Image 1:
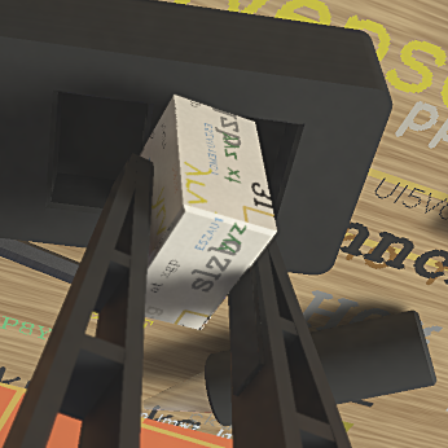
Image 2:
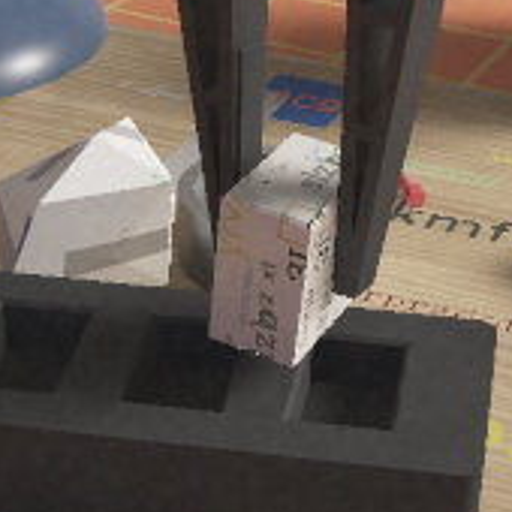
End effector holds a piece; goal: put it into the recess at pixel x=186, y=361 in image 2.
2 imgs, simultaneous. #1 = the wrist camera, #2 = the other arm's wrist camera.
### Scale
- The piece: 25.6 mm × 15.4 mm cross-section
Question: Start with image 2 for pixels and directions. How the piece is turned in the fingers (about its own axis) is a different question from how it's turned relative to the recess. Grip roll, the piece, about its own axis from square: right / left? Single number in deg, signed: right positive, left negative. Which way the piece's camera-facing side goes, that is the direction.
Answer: 3
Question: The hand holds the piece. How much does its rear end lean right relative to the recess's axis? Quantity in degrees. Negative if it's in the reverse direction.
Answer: 5
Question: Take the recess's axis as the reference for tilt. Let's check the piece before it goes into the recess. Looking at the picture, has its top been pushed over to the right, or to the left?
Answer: Right
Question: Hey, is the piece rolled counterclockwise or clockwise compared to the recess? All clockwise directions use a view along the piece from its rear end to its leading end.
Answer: clockwise
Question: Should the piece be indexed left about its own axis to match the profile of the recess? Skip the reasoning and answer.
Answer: no
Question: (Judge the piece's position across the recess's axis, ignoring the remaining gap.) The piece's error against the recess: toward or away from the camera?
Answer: Away
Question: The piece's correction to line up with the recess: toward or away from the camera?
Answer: Toward
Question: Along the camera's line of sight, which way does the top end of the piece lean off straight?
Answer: Toward the camera
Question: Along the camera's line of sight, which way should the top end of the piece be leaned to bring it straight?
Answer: Away from the camera
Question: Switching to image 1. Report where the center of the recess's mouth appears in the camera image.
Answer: (96, 158)
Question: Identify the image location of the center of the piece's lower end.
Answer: (182, 158)
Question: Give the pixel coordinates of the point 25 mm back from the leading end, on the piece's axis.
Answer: (192, 265)
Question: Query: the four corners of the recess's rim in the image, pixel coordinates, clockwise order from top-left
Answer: (57, 94), (148, 106), (132, 215), (49, 204)
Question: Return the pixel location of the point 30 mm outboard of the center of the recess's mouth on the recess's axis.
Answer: (77, 275)
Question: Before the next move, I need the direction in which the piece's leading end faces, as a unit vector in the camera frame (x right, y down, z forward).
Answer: [-0.07, -0.65, 0.76]
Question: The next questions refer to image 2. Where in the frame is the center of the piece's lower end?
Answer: (284, 318)
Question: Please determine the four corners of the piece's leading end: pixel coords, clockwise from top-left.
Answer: (278, 272), (351, 298), (290, 367), (213, 339)
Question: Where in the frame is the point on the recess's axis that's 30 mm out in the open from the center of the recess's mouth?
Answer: (183, 196)
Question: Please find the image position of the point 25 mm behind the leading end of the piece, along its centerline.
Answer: (300, 186)
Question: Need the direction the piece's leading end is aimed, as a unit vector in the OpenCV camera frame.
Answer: [-0.11, 0.74, 0.66]
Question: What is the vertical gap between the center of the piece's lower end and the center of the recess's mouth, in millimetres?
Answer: 5.9 mm
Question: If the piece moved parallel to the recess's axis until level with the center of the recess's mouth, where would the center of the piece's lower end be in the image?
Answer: (283, 348)
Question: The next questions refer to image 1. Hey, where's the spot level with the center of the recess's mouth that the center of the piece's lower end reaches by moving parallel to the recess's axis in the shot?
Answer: (183, 138)
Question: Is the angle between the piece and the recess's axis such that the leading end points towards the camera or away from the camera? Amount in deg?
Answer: towards, 3°
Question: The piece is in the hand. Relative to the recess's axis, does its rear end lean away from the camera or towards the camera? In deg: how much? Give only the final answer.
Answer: away, 3°
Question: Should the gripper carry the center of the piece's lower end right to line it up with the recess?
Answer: no
